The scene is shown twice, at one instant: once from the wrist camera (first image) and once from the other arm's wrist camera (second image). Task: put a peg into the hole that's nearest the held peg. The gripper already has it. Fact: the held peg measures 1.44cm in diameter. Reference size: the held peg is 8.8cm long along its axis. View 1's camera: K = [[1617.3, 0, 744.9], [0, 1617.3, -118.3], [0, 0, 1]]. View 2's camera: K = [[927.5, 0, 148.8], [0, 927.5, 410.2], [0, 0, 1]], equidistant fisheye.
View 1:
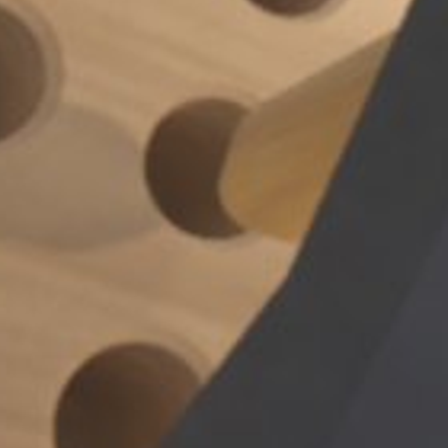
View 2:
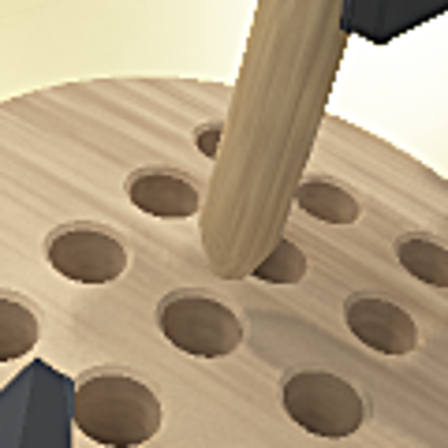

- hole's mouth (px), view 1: (220, 164)
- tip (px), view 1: (257, 189)
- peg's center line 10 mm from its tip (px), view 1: (307, 165)
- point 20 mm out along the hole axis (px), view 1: (314, 115)
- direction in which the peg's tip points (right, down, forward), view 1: [-0.67, 0.35, 0.66]
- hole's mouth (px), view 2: (203, 321)
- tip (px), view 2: (228, 265)
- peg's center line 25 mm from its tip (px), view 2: (262, 153)
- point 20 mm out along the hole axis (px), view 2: (228, 239)
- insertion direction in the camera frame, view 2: [-0.17, 0.61, 0.77]
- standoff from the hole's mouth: 10.3 mm
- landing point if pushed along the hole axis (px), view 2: (215, 305)
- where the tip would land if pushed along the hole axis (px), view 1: (210, 212)
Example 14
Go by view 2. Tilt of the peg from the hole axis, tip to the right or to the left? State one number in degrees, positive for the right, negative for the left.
0.0
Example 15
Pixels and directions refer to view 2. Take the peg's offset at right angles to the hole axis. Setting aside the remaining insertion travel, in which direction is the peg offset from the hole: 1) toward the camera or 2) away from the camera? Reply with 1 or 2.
2
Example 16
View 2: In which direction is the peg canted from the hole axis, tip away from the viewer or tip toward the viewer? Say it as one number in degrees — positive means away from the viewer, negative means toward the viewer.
0.0
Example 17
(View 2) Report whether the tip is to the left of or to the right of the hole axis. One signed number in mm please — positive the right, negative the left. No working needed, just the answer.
1.3
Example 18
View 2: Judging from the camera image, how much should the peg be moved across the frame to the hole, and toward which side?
1.3 mm toward the left
